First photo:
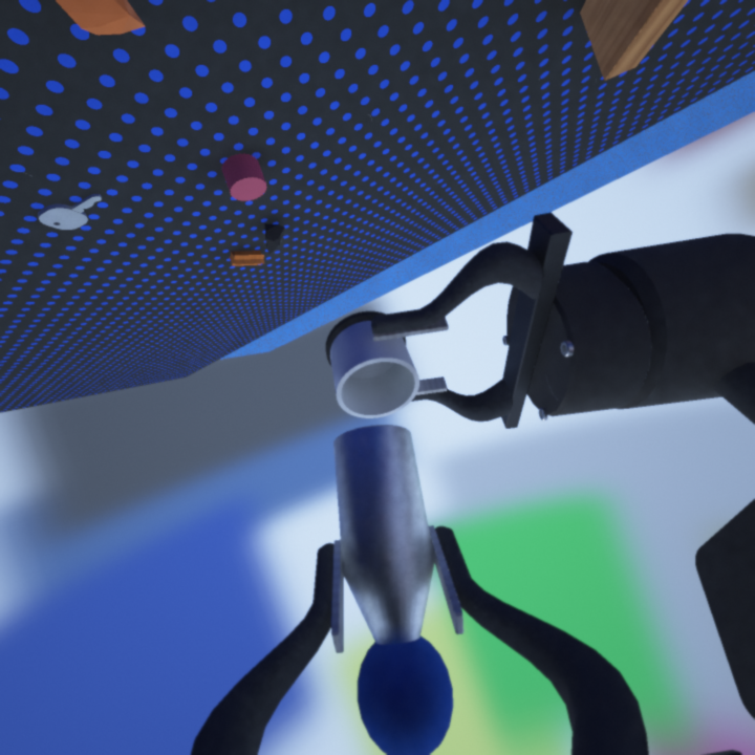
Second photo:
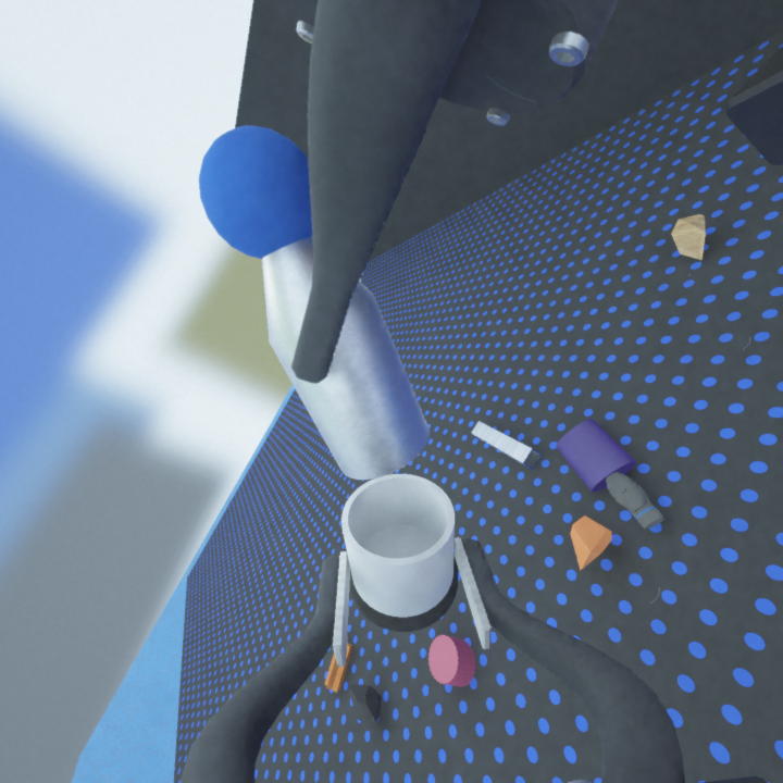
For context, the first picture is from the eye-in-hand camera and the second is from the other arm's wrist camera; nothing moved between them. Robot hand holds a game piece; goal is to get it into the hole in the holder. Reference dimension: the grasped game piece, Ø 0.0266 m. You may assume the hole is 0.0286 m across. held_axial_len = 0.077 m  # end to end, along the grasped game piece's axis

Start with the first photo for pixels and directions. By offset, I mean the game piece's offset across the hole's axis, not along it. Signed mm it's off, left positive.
6 mm
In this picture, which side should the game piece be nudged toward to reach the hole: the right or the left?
It should be nudged toward the right.
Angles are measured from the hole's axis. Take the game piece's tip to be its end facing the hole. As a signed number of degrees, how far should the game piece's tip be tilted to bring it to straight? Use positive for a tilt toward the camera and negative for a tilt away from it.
-17°
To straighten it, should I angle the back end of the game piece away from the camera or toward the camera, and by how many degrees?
Toward the camera, 17 degrees
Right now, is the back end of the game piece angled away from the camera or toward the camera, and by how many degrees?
Away from the camera, 17 degrees
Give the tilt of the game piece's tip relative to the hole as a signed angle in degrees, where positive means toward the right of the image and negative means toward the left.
+6°
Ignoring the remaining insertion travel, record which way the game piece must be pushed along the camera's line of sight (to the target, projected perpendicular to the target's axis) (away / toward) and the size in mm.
Toward, 2 mm
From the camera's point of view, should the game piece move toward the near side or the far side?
Toward the near side.
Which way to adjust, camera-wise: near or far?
Near.
